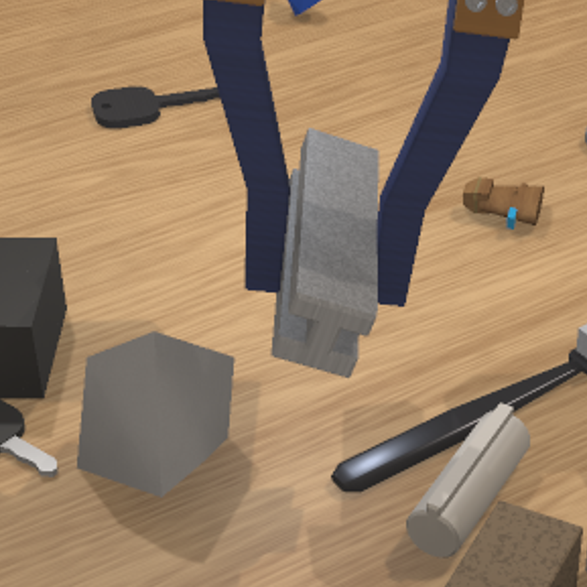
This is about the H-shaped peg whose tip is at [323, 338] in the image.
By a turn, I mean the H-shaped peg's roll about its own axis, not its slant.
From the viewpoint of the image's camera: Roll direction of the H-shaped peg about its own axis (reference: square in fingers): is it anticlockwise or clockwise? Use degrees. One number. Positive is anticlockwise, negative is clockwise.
-12.0
